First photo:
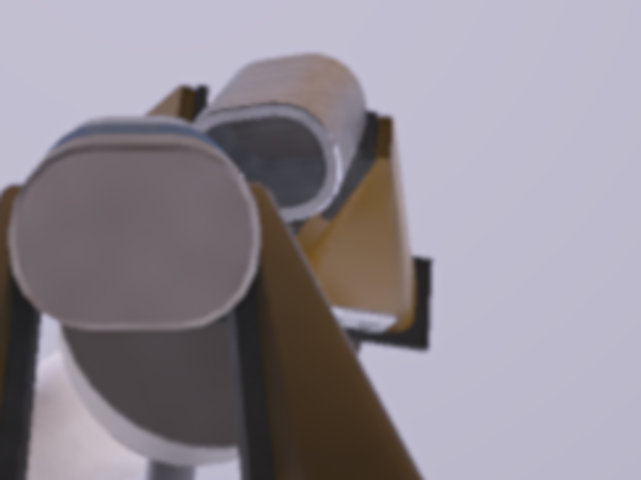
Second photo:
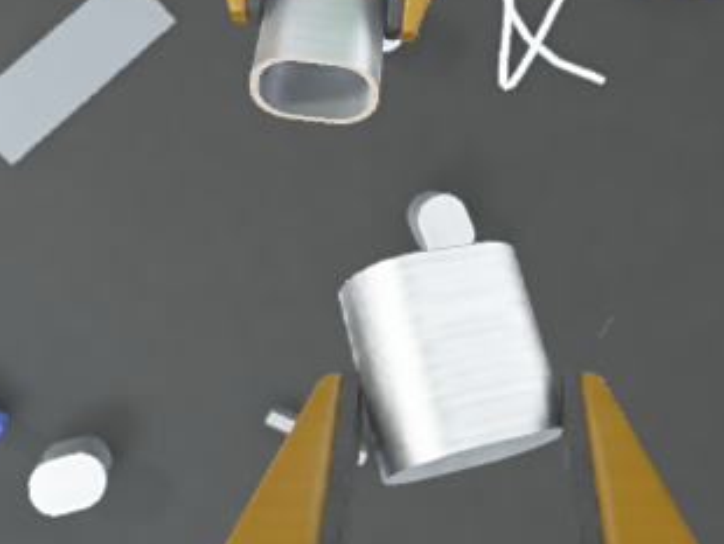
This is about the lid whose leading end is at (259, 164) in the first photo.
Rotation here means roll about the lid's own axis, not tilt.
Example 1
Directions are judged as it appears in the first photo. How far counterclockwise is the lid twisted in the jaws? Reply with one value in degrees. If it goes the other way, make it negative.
23
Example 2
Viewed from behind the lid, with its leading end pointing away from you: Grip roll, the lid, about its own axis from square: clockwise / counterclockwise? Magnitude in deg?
clockwise, 23°
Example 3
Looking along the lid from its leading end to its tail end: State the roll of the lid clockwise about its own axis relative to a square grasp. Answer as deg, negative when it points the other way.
-23
